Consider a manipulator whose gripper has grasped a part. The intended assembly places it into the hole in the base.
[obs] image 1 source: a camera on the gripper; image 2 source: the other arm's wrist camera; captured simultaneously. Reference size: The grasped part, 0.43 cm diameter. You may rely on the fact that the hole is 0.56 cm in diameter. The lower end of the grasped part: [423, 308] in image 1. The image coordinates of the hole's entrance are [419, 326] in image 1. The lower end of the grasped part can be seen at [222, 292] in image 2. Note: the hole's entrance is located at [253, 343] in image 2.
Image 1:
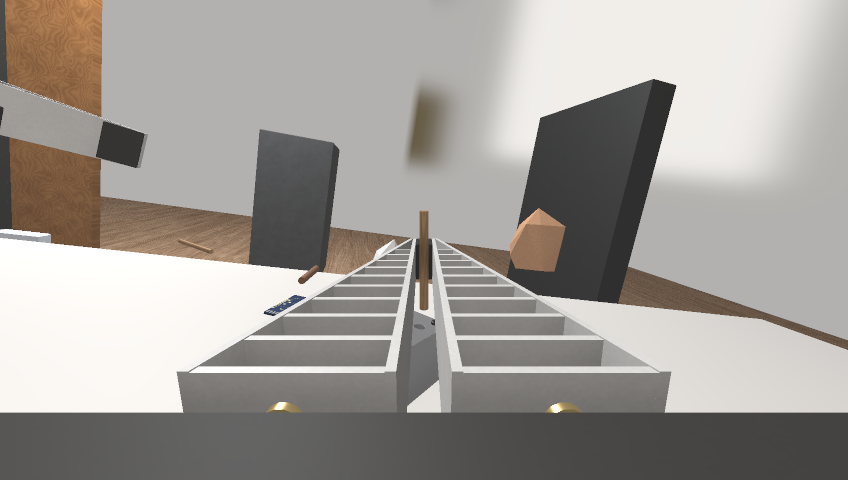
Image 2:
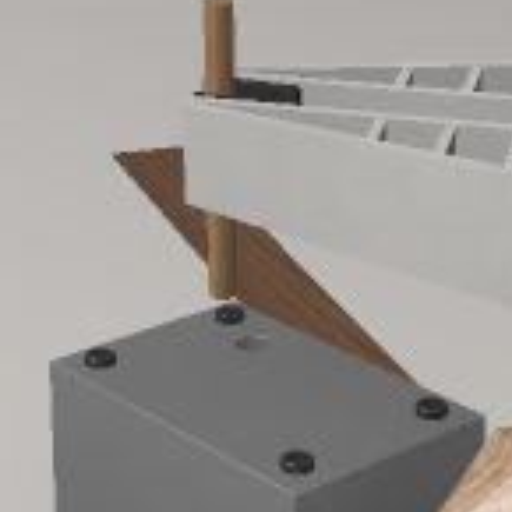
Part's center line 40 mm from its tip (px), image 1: [423, 229]
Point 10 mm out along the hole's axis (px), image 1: [423, 307]
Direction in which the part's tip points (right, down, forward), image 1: [0.00, 0.98, 0.20]
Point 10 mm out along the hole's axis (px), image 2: [253, 282]
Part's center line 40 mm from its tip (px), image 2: [219, 56]
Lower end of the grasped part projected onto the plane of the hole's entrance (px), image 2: [222, 336]
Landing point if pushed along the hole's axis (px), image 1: [421, 322]

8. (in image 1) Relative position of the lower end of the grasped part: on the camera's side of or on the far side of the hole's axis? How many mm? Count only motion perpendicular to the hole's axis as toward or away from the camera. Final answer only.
Far side, 5.2 mm

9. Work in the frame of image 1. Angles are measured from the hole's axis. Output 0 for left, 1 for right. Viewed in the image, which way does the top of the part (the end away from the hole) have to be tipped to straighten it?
1

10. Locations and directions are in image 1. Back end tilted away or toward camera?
toward

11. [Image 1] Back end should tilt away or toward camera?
away
